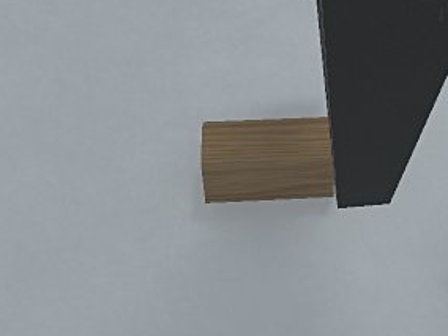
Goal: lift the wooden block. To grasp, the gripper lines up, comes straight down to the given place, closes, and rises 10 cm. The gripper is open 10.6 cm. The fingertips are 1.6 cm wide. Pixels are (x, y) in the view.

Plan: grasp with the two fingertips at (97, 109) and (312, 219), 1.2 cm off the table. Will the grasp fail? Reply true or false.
true
